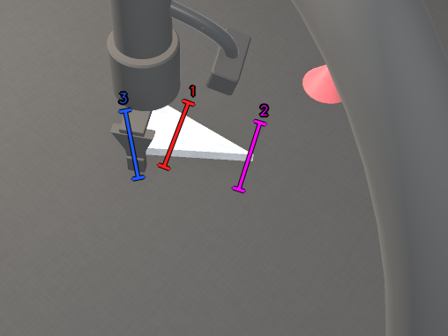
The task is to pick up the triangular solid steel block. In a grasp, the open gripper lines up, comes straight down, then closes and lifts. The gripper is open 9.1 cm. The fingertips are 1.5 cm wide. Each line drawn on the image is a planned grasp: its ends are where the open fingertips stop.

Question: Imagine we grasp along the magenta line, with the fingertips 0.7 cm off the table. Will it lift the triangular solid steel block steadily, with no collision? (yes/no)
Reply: no
